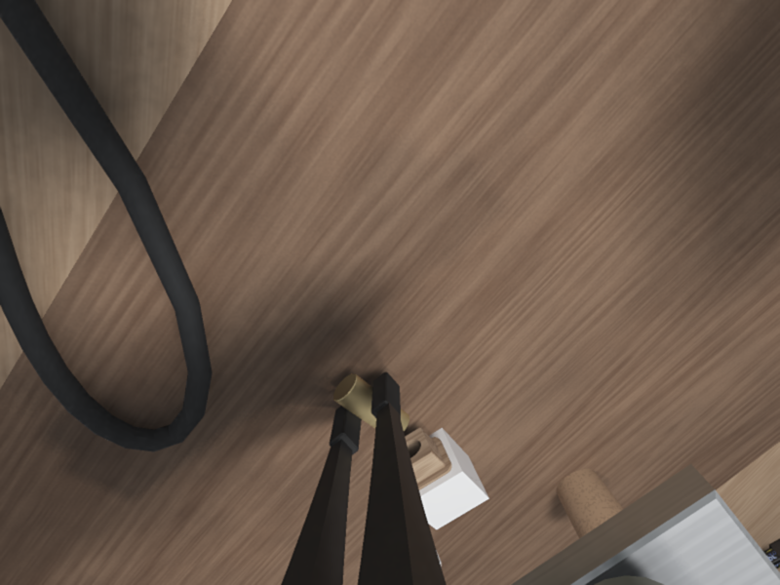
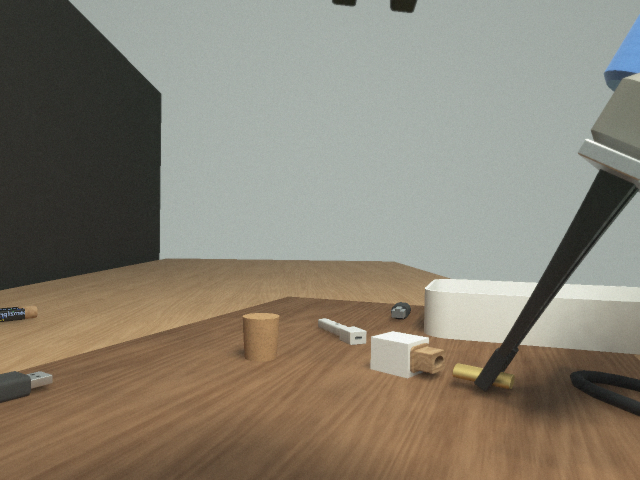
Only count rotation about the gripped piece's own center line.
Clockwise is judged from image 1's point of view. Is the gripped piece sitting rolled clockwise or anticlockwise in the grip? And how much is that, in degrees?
Anticlockwise, 17°
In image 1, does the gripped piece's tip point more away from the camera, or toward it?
Away
